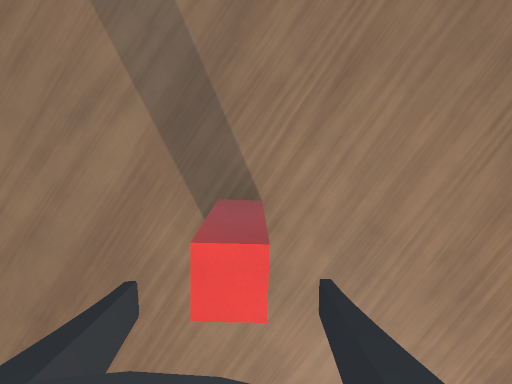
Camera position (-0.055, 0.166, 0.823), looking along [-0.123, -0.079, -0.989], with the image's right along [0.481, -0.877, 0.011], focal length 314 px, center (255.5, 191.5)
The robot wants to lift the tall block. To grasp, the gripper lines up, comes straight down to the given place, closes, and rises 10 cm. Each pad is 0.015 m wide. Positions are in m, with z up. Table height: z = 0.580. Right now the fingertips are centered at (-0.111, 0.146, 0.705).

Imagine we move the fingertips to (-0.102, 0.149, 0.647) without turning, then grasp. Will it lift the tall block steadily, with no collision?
Yes.
